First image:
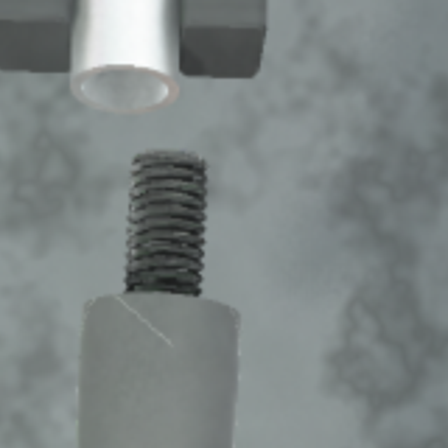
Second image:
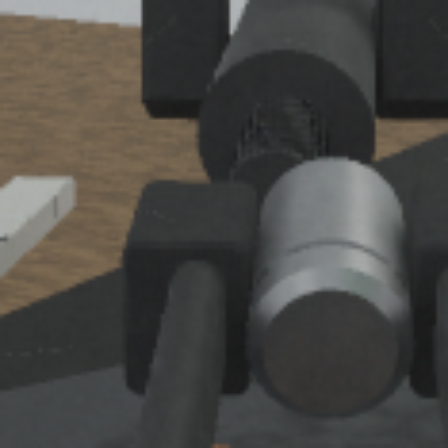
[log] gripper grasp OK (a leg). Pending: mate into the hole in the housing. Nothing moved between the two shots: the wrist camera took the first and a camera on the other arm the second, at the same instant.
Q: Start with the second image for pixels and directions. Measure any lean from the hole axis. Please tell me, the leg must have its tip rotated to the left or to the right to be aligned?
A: To the right.
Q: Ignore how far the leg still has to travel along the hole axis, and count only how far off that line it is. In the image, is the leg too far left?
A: Yes
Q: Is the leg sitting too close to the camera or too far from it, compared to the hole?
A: Too far
